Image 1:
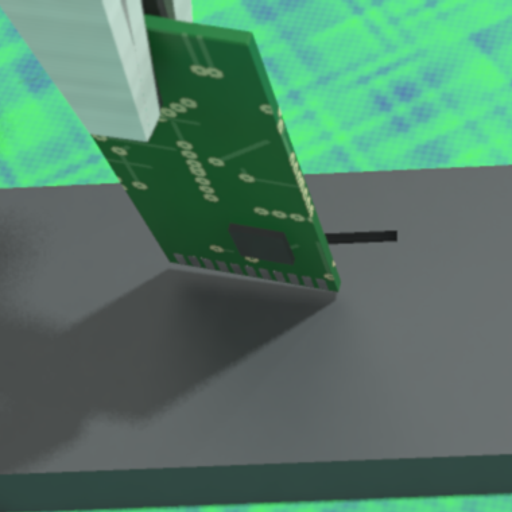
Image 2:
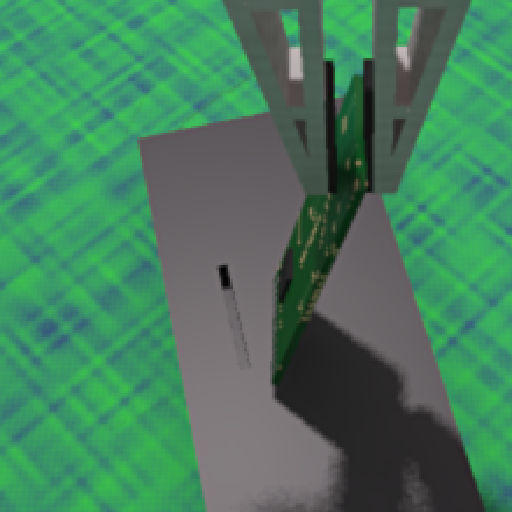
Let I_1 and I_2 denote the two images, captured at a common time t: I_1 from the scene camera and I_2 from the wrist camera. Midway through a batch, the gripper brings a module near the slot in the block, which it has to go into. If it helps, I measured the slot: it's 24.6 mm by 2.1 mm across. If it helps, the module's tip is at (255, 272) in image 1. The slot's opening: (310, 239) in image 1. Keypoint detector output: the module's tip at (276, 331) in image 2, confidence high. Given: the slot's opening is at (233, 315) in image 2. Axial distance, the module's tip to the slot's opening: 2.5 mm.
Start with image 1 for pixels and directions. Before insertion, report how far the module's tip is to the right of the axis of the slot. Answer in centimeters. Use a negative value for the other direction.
-0.85

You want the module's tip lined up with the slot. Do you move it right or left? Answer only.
Right

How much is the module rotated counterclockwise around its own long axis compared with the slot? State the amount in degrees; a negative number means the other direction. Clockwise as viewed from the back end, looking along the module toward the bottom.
-14

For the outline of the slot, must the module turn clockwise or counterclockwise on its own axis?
Counterclockwise

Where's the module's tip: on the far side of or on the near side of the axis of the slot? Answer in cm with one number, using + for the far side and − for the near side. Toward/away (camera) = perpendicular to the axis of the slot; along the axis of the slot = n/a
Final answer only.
-0.57

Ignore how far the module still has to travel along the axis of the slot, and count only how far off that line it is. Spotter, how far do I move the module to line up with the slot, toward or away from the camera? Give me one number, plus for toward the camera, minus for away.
-5.7 mm

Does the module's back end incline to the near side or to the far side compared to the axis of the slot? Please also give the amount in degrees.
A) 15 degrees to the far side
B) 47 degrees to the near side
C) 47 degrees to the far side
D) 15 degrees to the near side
D
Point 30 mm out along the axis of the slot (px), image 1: (277, 85)
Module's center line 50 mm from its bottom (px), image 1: (165, 89)
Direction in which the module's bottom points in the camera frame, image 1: [0.06, 0.30, 0.95]
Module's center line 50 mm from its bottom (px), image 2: (339, 180)
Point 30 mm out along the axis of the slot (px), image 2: (219, 236)
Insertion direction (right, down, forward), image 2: [0.00, 0.60, 0.80]
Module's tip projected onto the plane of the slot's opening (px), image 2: (276, 337)
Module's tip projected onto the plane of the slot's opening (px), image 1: (258, 283)

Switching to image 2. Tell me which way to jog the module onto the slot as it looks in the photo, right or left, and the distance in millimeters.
Left, 7.9 millimeters

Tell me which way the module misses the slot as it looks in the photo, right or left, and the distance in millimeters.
Right, 7.9 millimeters
